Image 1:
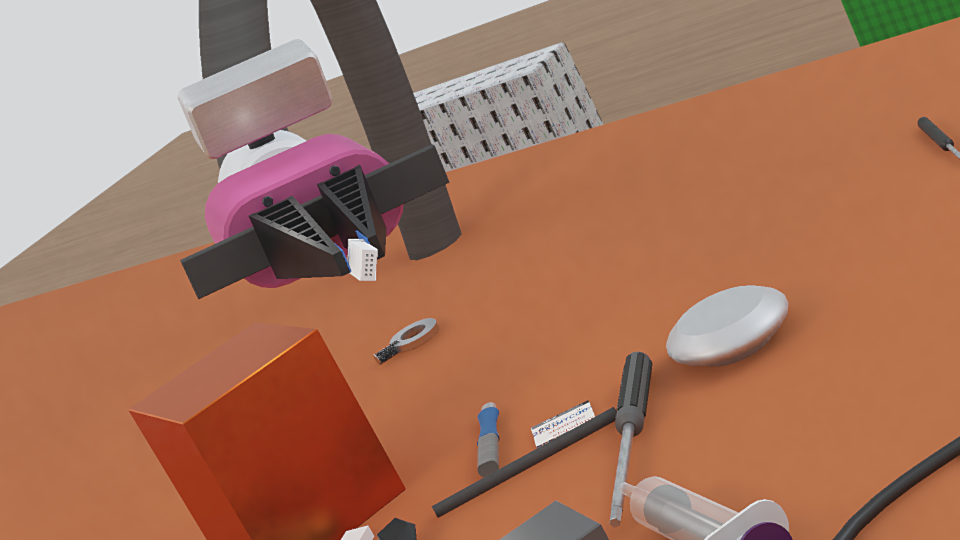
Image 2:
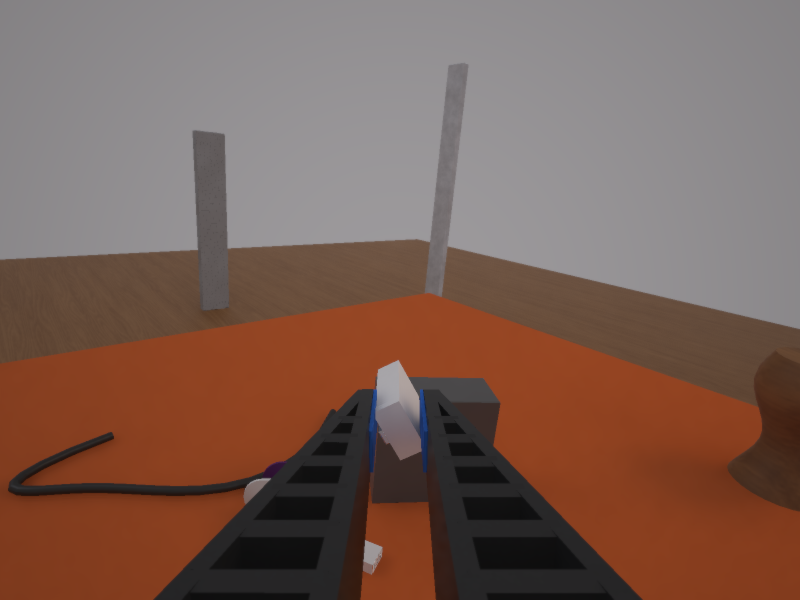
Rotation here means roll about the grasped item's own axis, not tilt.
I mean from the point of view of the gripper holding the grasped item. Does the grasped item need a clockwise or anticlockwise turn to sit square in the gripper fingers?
Clockwise
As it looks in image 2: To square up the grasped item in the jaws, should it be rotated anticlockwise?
No
